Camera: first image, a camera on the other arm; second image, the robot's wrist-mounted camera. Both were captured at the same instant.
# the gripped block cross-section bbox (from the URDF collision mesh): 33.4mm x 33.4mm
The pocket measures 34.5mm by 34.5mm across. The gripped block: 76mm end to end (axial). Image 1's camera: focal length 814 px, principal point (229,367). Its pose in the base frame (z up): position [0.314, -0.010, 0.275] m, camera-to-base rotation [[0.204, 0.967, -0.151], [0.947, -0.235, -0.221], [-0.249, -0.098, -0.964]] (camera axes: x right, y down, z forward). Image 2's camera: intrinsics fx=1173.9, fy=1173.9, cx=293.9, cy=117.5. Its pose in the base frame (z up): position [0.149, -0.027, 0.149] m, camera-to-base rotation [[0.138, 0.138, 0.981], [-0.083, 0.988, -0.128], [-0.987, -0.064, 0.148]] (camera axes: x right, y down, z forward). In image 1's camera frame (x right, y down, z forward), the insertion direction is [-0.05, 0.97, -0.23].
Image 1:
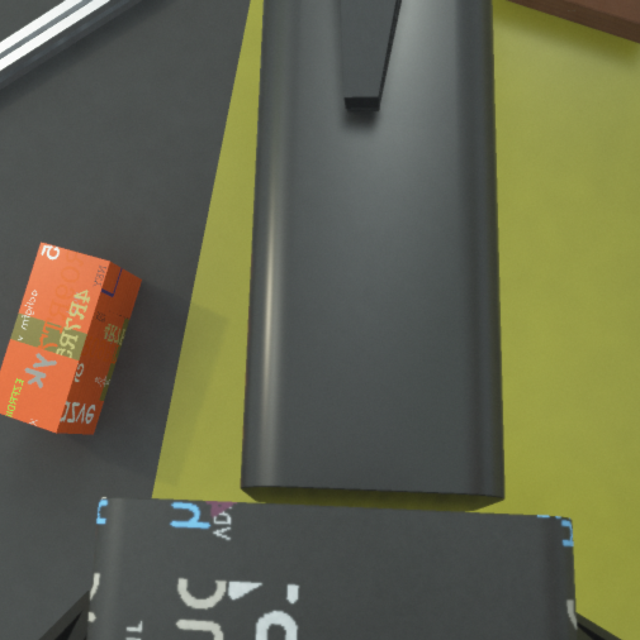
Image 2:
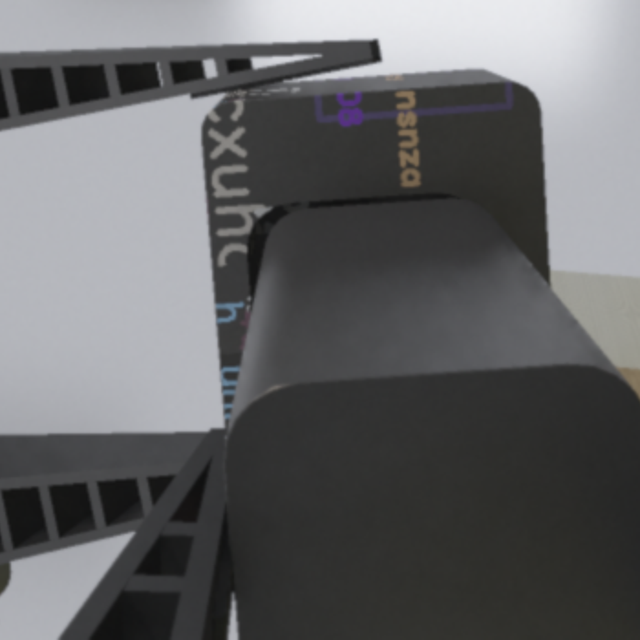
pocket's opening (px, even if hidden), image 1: (366,518)
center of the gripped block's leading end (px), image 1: (366,500)
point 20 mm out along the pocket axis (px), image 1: (368,376)
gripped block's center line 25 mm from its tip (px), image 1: (368,329)
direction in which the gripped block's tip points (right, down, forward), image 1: [-0.05, 0.97, -0.23]
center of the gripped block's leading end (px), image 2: (387,318)
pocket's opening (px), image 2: (370,314)
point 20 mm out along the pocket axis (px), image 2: (377,356)
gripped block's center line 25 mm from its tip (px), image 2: (399,374)
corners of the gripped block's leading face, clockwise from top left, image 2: (261,211), (497,195), (511,424), (279,439)
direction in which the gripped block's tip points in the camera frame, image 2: [0.02, -0.10, 0.99]
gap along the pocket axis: 2.6 mm
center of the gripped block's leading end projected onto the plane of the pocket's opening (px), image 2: (386,314)
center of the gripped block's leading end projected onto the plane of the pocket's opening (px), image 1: (366,519)

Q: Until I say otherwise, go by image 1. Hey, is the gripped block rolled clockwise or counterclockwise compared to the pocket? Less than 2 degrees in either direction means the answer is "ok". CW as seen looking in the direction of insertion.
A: ok

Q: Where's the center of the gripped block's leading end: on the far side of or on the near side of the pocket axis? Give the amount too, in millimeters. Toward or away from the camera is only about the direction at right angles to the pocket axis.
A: far side, 2.3 mm

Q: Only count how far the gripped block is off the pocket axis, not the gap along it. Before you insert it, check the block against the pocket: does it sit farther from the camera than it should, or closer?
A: Farther

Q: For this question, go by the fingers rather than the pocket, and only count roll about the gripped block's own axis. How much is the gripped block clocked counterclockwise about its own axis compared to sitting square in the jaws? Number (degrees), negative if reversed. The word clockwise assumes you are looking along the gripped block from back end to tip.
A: +5.7
